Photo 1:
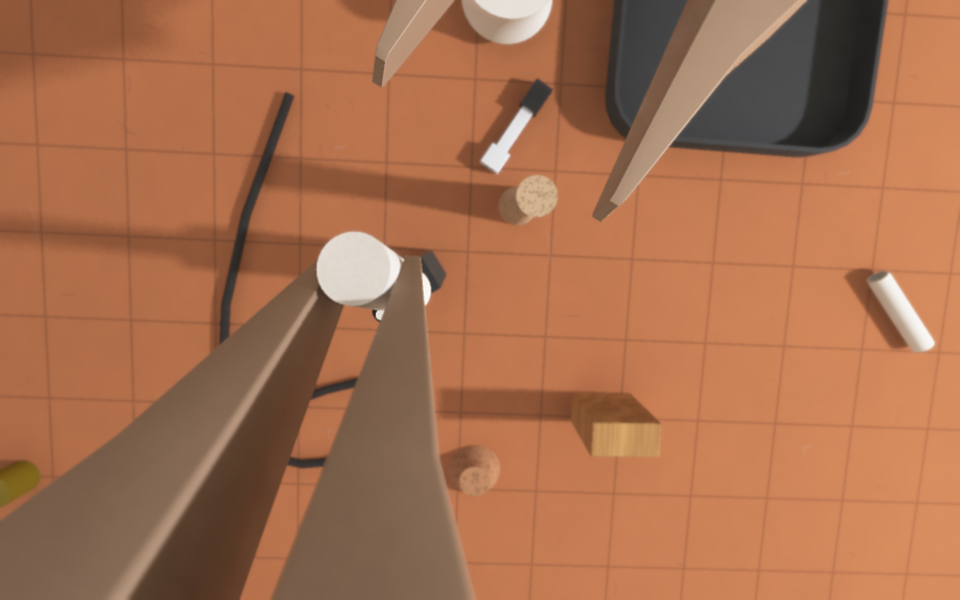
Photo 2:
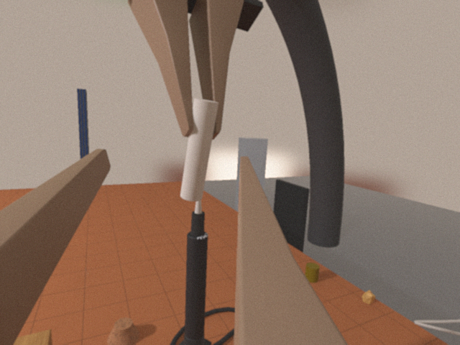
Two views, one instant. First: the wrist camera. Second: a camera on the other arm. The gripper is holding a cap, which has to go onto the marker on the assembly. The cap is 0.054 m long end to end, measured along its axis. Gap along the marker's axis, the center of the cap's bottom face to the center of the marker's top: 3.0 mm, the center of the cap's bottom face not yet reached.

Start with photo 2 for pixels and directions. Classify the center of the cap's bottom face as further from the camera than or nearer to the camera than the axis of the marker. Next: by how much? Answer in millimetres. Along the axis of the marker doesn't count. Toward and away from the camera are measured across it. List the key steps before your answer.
Photo 2: leading end at (191, 197), marker at (198, 198)
Photo 1: leading end at (407, 290), marker at (380, 315)
Let g be the gap along the axis, d the offset away from photo 2's camera, and s the offset to the right in photo 2
s ≈ -4.4 mm
In photo 2 it looks 0.4 mm out along the axis: 0.97 g + 0.26 d = 0.4
In photo 1 it looks -9.5 mm out along the axis: 0.21 g + 0.9 d + 0.39 s = -9.5
Solving: g = 2.9 mm, d = -9.3 mm
Answer: Nearer, 9.3 mm
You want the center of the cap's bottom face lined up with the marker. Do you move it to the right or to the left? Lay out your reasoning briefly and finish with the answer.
Leading end at (191, 197), marker at (198, 198)
Gap along the axis ≈ 3.0 mm
Pushed straight on, it lands at (191, 202)
Its miss has a component of 7.5 px to the left
Scale that way ≈ 1.7 px/mm
Offset = 7.5 / 1.7 = 4.4 mm
Answer: Right
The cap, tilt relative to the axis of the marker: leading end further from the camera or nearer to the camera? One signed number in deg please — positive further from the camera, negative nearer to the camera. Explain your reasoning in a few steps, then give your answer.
If it were straight, the cap would be seen about 75° from end-on
It's seen about 67° from end-on
Its tail end leans 75 - 67 = 8° nearer to the camera, so its leading end points further from the camera
Answer: 8
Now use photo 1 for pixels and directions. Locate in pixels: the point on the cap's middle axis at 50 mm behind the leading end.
(359, 271)
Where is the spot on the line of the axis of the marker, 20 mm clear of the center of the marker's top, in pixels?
(367, 327)
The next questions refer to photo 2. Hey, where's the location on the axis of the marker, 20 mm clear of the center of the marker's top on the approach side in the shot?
(199, 165)
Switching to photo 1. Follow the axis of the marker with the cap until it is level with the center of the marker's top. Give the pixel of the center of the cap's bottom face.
(408, 289)
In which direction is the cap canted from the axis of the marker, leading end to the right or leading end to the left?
Right
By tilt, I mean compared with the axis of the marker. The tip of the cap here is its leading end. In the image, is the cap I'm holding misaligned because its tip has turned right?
Yes
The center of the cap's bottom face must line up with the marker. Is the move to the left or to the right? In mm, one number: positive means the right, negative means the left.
-7.7
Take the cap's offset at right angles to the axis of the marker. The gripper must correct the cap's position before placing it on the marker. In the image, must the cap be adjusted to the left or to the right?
To the left
